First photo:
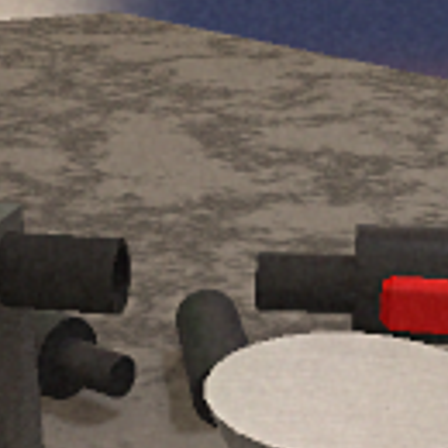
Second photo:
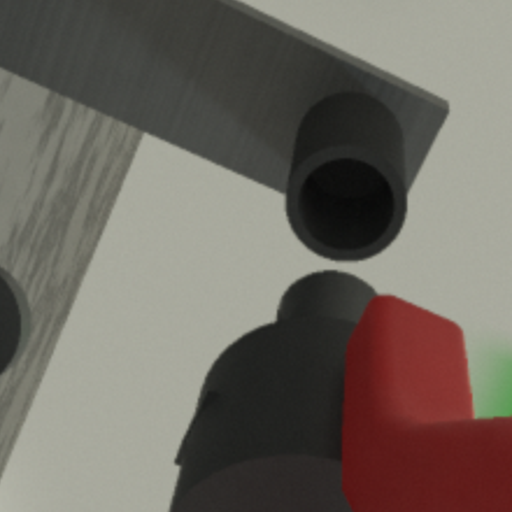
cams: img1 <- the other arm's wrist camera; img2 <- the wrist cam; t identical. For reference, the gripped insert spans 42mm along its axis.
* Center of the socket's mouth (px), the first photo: x=120, y=277
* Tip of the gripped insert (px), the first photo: x=257, y=281
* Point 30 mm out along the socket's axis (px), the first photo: x=261, y=287
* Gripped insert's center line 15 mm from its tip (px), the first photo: x=329, y=283
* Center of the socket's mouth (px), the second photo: x=346, y=205
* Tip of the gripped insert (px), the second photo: x=332, y=316
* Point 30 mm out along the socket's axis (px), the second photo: x=340, y=300
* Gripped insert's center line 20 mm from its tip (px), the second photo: x=319, y=418
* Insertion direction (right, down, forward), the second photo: [0.00, -0.52, 0.85]
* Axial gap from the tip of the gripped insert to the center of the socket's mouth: 29 mm
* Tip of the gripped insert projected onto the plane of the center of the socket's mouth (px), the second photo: x=338, y=223
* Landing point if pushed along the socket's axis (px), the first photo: x=124, y=272
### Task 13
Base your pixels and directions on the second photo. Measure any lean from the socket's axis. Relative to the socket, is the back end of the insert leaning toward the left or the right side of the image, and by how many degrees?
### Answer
Toward the left side, 1.6 degrees
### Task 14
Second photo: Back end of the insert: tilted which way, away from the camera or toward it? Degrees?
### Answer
Away from the camera, 5.6°
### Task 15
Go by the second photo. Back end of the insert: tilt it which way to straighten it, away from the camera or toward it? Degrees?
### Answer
Toward the camera, 5.6°
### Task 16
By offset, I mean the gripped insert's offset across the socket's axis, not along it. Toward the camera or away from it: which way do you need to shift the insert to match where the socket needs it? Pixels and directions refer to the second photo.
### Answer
Toward
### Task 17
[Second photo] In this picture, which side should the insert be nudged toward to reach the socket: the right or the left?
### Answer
It should be nudged toward the right.
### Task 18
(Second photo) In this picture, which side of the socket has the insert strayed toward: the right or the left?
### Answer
It has strayed toward the left.
